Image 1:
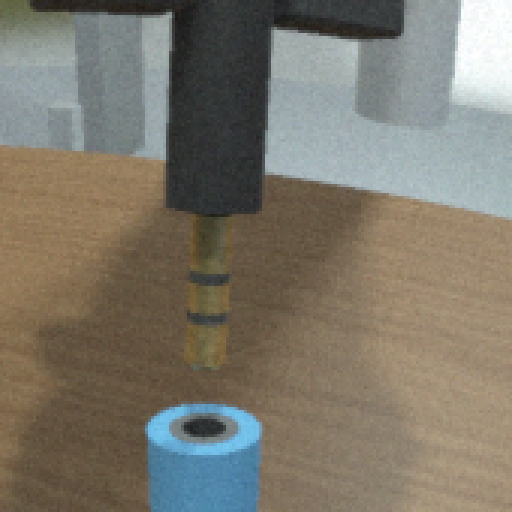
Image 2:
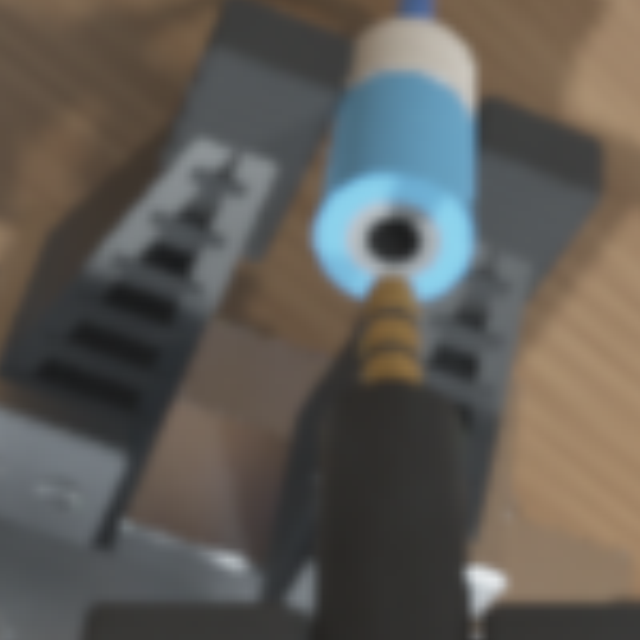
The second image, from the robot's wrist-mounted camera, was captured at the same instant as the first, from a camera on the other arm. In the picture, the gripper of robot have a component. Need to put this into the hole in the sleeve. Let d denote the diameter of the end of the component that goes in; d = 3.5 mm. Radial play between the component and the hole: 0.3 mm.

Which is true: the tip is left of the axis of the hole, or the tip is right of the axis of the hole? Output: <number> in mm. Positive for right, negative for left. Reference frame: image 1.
0.1
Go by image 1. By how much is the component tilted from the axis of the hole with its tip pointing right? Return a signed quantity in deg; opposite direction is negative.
-2.6
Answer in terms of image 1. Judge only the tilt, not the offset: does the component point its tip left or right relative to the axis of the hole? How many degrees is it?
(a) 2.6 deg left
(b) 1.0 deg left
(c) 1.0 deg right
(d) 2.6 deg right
a
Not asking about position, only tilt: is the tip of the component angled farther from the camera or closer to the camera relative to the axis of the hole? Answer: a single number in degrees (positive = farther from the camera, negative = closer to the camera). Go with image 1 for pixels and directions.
-1.7
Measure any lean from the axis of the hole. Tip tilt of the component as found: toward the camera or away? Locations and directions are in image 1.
As found, the tip is tilted 1.7° toward the camera.
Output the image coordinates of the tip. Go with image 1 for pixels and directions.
(204, 366)
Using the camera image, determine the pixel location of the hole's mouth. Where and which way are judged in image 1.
(203, 427)
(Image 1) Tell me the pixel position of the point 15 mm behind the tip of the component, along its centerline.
(213, 195)
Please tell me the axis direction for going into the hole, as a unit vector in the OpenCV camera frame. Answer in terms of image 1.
[0.00, 0.90, 0.44]
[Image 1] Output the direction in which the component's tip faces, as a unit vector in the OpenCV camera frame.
[-0.05, 0.91, 0.41]
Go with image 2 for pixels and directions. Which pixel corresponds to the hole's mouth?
(393, 240)
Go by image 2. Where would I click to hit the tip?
(391, 291)
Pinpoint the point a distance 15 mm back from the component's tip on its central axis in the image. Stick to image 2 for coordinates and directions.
(391, 444)
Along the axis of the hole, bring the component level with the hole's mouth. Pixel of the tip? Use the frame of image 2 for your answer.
(396, 239)
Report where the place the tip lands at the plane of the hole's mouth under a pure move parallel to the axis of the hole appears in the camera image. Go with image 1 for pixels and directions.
(204, 426)
